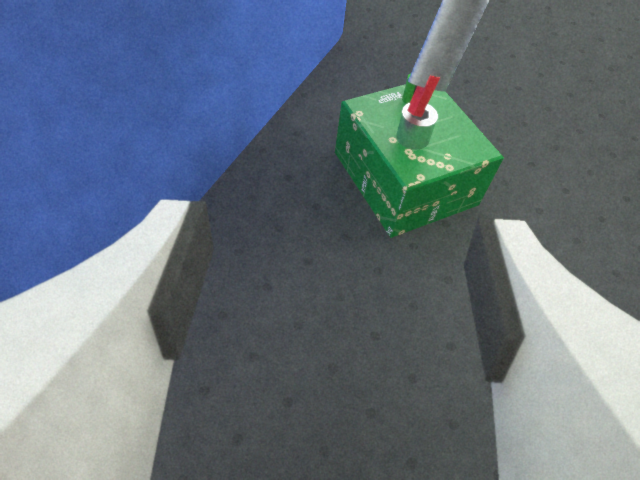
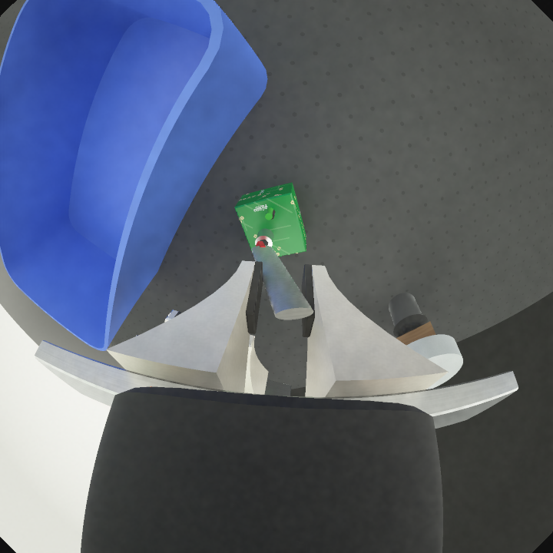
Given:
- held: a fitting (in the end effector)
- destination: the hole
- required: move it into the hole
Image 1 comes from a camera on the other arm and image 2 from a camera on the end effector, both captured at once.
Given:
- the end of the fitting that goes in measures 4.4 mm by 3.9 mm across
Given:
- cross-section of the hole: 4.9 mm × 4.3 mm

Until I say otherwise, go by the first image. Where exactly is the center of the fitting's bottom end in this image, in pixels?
(414, 112)

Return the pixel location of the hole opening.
(420, 113)

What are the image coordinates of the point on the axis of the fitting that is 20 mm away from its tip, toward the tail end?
(453, 28)

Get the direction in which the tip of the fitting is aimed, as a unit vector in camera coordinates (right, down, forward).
[-0.30, 0.75, 0.59]

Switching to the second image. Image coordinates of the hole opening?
(263, 243)

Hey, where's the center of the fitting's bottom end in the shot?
(260, 244)

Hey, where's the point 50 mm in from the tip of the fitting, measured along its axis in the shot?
(283, 291)

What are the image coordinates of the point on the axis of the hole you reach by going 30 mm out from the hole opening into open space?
(253, 282)

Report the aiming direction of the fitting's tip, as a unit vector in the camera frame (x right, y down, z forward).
[-0.19, -0.39, 0.90]

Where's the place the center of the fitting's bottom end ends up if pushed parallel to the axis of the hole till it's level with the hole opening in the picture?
(260, 244)

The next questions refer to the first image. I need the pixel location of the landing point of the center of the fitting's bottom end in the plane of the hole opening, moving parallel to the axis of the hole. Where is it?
(413, 115)

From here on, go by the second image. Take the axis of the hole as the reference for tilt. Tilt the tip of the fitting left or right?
Right

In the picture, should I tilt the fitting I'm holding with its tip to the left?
No

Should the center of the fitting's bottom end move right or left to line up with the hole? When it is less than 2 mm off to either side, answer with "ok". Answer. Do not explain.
ok

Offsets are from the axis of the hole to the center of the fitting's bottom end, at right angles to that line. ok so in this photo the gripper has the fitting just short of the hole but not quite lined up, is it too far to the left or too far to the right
too far to the left

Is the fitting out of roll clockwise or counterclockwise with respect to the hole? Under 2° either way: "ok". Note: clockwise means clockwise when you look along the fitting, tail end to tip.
Clockwise

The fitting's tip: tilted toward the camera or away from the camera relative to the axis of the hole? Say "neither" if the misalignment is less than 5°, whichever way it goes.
Away

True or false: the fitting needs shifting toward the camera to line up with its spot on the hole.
True

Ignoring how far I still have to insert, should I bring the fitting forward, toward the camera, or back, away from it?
I should bring it forward.
